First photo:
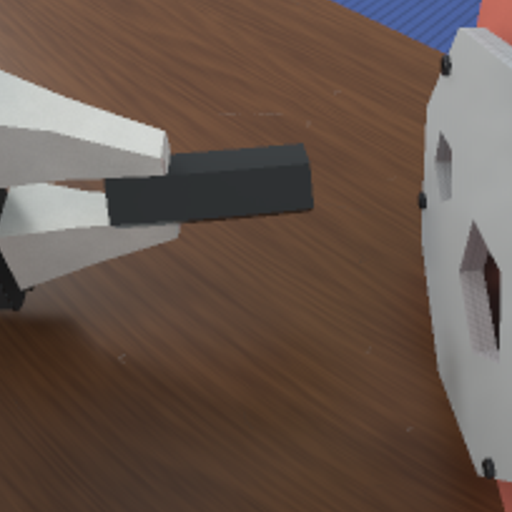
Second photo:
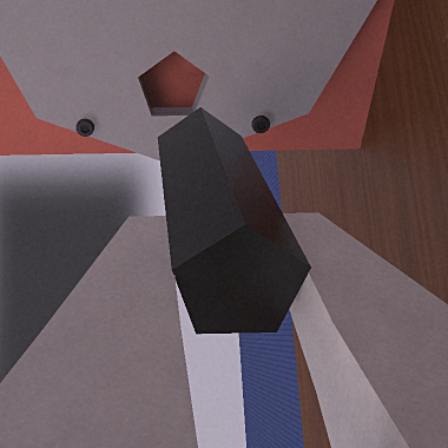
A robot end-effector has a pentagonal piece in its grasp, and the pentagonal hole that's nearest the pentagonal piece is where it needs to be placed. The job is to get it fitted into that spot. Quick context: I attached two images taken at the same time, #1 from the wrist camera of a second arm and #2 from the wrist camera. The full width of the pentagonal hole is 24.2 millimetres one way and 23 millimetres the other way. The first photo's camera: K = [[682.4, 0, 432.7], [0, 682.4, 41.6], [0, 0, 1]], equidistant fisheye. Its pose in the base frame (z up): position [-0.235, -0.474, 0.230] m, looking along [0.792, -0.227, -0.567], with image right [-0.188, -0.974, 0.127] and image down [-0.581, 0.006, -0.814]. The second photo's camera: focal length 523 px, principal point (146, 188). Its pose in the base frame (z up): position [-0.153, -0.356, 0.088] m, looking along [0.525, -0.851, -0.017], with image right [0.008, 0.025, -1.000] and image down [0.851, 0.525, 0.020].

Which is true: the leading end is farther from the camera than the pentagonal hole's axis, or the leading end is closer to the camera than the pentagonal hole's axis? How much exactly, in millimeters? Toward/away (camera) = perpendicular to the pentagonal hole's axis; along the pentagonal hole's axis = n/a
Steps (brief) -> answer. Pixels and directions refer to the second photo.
The second photo: leading end at (199, 149), pentagonal hole at (173, 87)
The first photo: leading end at (307, 179), pentagonal hole at (443, 168)
Let g be the gap along the axis, d the offset away from the second photo's camera, and s the offset to the right in the second photo
s ≈ 3.6 mm
In the second photo it looks 17.5 mm out along the axis: 0.36 g + 0.93 d - 0.03 s = 17.5
In the first photo it looks 42.9 mm out along the axis: 0.97 g + 0.2 d + 0.13 s = 42.9
Solving: g = 43.3 mm, d = 2.2 mm
Answer: Farther, 2.2 mm

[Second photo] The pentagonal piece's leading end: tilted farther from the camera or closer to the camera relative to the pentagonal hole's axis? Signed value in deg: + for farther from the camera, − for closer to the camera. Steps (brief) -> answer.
If it were straight, the pentagonal piece would be seen about 28° from end-on
It's seen about 22° from end-on
Its back end leans 28 - 22 = 6° closer to the camera, so its leading end points farther from the camera
Answer: 6
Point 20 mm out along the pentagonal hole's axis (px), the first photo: (381, 171)
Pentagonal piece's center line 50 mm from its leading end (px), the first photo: (149, 193)
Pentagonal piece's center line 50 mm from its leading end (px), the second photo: (228, 247)
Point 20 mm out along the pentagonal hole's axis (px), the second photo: (178, 111)
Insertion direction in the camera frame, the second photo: [-0.02, -0.52, 0.85]
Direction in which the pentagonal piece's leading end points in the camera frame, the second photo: [-0.02, -0.43, 0.90]
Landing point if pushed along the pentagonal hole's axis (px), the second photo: (185, 91)
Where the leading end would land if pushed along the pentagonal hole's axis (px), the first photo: (441, 174)
